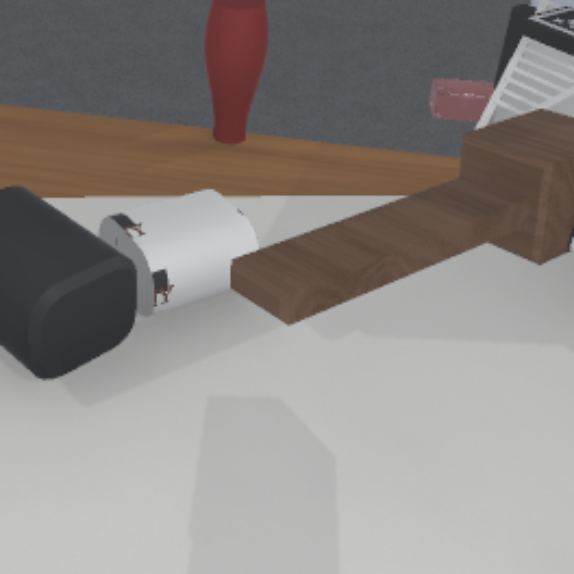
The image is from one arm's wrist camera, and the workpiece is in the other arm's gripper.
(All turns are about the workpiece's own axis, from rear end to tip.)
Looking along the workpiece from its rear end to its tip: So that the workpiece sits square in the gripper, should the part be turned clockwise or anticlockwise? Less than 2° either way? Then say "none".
anticlockwise
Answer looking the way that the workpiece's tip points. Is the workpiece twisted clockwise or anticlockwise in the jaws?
clockwise
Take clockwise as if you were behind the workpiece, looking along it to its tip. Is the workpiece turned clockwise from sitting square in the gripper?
yes
